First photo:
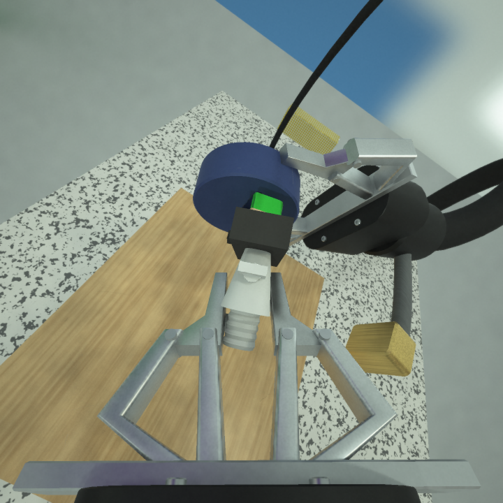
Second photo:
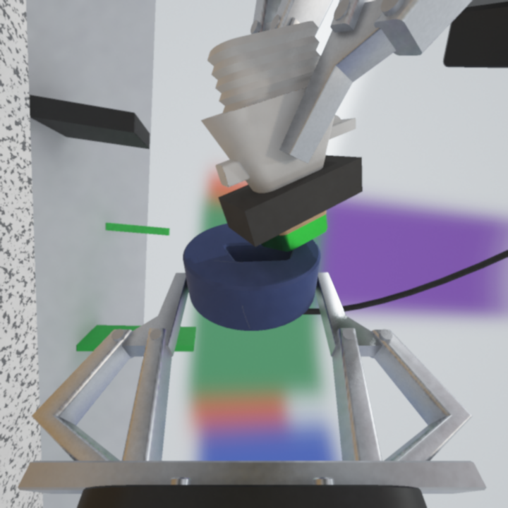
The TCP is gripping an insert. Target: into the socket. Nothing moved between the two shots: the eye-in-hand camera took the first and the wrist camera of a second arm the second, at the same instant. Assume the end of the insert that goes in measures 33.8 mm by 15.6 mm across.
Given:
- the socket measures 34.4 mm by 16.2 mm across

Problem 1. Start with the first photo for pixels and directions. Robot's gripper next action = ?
Tilt the insert's tail end 5 deg to the right and 13 deg toward the viewer, pivoting on its tip. Twist it 25 deg clockwise, as seen from its tail end. Shift the insert 6.7 mm to the left and 16.2 mm away from the viewer. Then slide it straight in.
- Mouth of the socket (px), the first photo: (255, 211)
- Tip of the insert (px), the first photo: (267, 207)
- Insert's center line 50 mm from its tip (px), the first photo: (248, 297)
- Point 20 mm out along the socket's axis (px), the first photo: (251, 239)
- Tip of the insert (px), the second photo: (298, 235)
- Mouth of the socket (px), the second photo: (261, 251)
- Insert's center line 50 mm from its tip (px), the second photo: (277, 116)
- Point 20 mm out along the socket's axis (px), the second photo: (261, 210)
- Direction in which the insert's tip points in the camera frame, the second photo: [0.25, 0.81, 0.53]
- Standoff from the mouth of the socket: 7.0 mm
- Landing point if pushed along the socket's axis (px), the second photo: (297, 249)
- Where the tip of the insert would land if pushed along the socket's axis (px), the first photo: (268, 196)
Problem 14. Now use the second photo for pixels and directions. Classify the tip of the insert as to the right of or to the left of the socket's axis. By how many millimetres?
Right, 17.1 mm
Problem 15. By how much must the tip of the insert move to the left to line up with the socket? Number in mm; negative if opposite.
17.1
